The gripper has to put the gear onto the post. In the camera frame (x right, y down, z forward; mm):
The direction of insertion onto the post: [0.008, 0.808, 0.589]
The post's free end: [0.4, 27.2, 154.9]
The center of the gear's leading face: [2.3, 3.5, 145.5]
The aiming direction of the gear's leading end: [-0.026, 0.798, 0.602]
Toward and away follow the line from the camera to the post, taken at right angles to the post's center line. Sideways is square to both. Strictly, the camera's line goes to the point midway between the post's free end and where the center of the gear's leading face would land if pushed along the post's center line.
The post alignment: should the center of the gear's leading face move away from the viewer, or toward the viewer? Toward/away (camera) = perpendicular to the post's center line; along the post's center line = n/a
toward

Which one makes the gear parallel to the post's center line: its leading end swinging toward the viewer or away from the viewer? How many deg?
1 degree toward

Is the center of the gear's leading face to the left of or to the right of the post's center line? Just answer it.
right

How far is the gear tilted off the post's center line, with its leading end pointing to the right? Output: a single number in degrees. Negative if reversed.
-2
